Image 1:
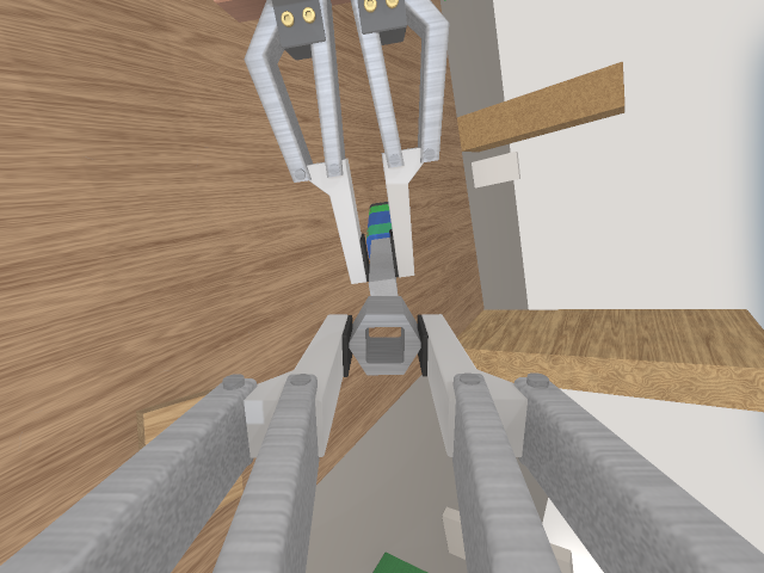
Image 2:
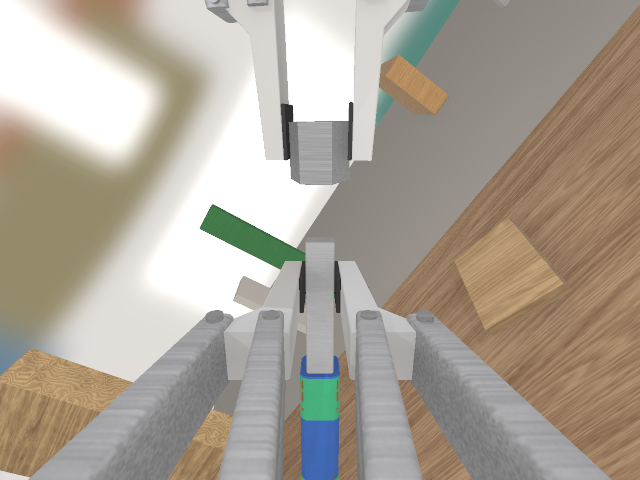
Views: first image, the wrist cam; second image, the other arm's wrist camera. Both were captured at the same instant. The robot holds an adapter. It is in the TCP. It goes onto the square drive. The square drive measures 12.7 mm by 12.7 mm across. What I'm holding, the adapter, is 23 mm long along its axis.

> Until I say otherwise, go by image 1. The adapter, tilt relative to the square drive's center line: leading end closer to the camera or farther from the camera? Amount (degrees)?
farther, 11.4°
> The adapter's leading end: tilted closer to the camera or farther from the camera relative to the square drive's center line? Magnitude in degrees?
farther, 11.4°
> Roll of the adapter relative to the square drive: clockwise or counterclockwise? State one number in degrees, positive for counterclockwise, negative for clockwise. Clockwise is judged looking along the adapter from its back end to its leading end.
-8.0
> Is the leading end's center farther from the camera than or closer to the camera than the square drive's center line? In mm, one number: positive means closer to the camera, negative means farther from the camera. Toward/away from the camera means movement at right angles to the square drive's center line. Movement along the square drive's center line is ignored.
0
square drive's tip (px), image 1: [383, 292]
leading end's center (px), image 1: [384, 322]
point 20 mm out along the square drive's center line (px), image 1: [384, 313]
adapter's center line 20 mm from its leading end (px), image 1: [385, 341]
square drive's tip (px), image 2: [319, 239]
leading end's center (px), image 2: [319, 179]
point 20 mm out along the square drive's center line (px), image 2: [319, 194]
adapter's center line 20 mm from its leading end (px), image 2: [318, 130]
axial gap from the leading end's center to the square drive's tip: 26 mm
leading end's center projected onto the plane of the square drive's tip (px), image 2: [319, 239]
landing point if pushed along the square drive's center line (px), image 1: [384, 292]
